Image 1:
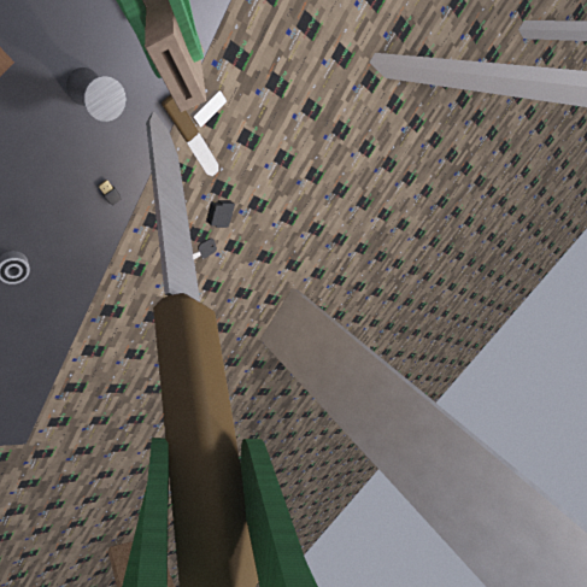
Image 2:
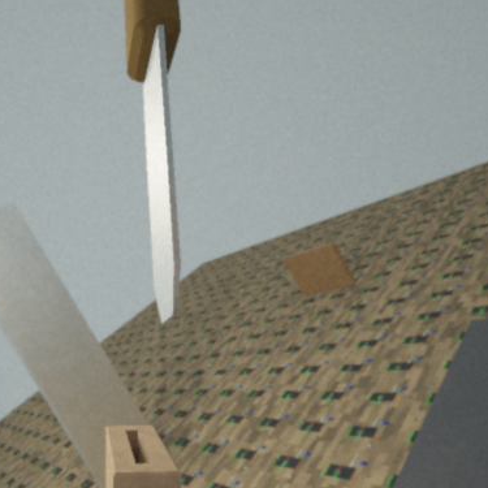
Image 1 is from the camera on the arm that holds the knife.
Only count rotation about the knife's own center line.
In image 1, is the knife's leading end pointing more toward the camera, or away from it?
away
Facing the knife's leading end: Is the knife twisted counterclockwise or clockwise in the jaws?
clockwise
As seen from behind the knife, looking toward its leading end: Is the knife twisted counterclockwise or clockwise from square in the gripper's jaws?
counterclockwise
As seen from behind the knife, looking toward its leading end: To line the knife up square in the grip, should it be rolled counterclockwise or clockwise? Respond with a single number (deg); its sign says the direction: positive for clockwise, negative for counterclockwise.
28
